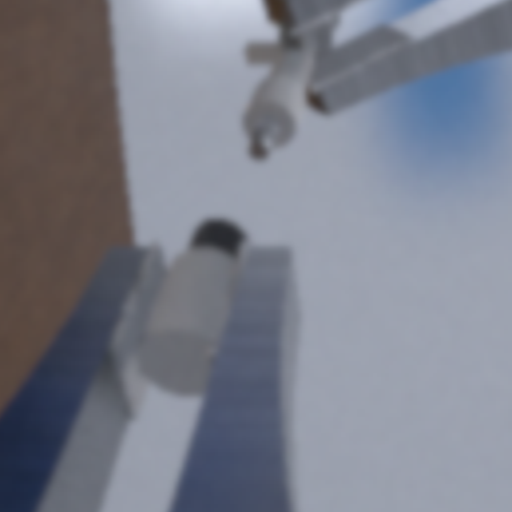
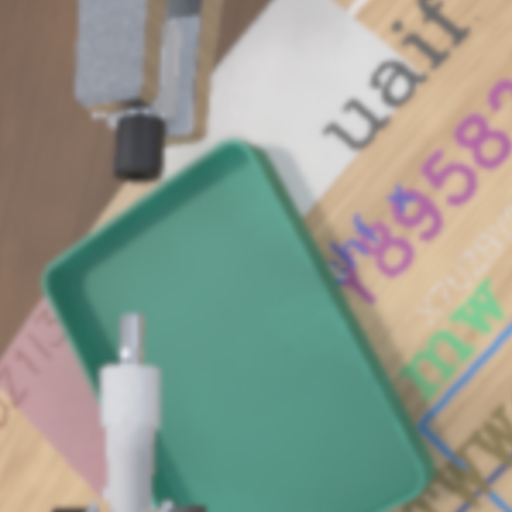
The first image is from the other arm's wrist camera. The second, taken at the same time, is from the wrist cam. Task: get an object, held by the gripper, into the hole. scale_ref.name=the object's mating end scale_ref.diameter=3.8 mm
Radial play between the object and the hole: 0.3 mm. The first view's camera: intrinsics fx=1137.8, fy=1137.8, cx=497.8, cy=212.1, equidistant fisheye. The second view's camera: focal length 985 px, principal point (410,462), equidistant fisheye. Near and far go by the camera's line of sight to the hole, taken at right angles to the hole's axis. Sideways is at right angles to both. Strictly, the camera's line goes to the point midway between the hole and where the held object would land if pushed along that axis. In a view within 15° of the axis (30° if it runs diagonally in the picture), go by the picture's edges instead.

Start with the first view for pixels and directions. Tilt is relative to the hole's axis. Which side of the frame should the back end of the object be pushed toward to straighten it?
Left
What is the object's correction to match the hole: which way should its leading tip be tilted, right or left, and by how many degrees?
Right, 2 degrees
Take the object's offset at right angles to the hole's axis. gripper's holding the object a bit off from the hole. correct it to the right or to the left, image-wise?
to the left
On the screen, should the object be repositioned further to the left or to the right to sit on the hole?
It should be repositioned further to the left.
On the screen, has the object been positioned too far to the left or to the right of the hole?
It has been positioned too far to the right.
